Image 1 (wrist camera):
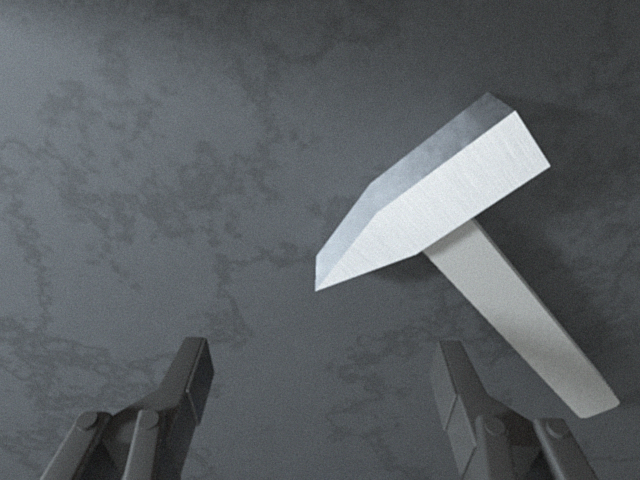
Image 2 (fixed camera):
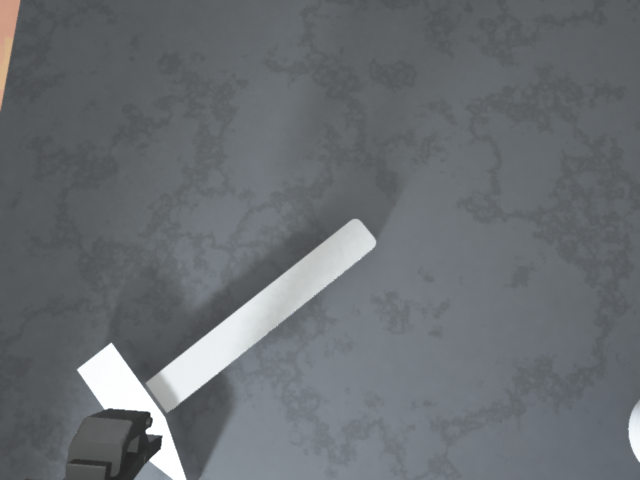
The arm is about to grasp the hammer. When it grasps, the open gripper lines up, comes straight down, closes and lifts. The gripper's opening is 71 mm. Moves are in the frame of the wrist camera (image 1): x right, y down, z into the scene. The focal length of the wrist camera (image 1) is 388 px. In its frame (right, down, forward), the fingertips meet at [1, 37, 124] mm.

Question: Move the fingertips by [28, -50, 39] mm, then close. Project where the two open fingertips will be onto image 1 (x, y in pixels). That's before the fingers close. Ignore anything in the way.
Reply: [303, 209] and [473, 210]

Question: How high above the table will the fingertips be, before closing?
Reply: 12 mm

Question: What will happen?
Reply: A finger hits the hammer on the way in.

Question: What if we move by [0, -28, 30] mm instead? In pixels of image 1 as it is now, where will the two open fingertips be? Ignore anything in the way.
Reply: [232, 261] and [410, 263]

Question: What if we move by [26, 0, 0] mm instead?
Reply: [293, 355] and [515, 358]

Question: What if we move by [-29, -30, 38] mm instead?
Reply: [167, 257] and [336, 259]

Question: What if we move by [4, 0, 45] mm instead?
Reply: [249, 324] and [412, 327]

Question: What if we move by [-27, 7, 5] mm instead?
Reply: [135, 372] and [348, 374]

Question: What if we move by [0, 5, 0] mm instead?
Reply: [211, 370] and [434, 373]

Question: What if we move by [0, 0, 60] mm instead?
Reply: [246, 317] and [395, 319]

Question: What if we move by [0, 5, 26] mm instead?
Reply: [229, 348] and [412, 350]
